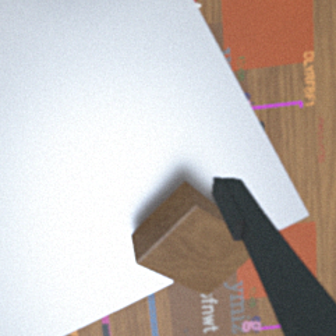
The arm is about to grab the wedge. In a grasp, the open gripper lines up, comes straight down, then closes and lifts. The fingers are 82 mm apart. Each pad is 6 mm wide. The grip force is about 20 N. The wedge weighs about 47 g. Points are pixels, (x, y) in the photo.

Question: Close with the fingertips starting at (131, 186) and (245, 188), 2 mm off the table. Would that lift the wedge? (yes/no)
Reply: no
